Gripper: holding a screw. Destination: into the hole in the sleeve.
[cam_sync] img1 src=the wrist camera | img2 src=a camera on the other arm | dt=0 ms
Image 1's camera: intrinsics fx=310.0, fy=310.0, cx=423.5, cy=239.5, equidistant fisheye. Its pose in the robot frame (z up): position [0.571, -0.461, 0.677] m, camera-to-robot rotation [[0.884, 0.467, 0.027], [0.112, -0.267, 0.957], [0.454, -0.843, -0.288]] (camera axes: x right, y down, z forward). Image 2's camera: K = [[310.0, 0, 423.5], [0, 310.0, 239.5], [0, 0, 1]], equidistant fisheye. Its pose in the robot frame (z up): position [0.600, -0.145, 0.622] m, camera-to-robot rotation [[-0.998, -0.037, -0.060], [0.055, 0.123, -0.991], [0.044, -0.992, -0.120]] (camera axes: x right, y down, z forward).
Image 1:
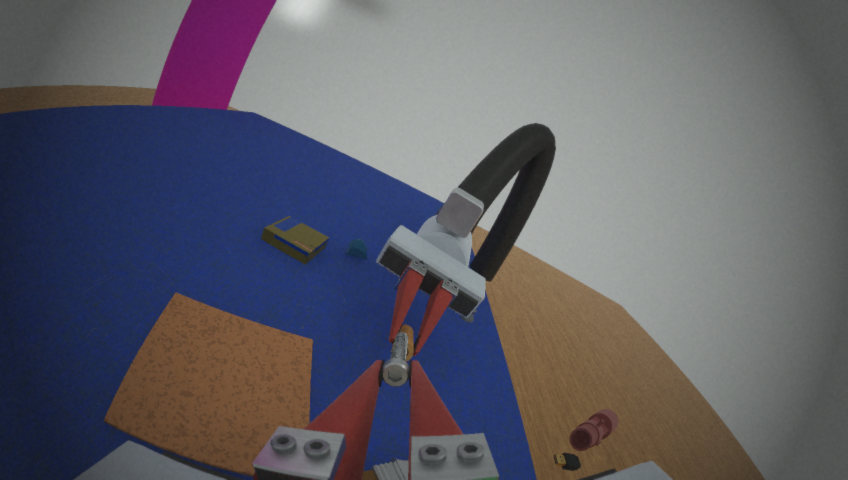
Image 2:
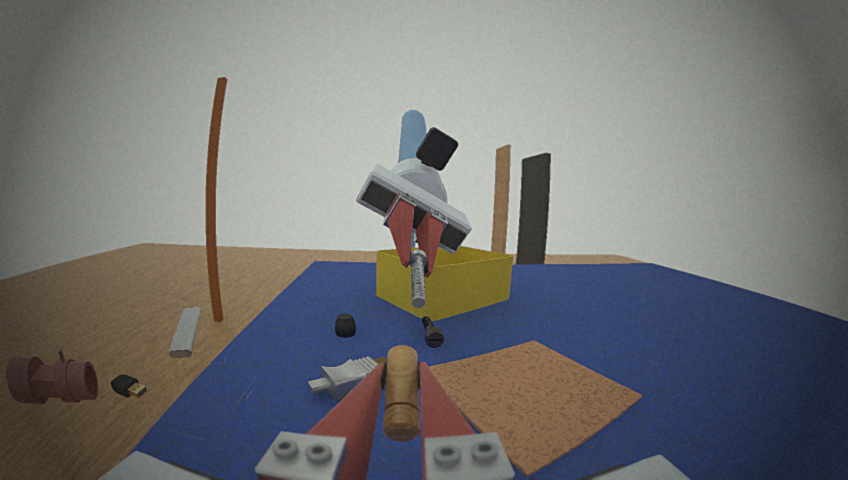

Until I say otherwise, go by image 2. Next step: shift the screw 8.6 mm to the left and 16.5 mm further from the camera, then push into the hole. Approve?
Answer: Yes. It's already straight, so go ahead.
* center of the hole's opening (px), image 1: (402, 352)
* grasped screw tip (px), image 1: (401, 337)
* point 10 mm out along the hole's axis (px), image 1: (401, 357)
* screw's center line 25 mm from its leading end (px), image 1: (399, 352)
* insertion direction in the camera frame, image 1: [-0.03, 0.00, 1.00]
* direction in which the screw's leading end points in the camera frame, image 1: [-0.01, 0.00, 1.00]
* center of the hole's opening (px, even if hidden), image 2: (402, 355)
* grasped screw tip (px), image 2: (418, 302)
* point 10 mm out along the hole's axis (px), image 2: (402, 342)
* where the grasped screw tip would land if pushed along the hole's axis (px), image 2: (419, 331)
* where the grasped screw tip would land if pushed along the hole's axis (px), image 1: (403, 327)
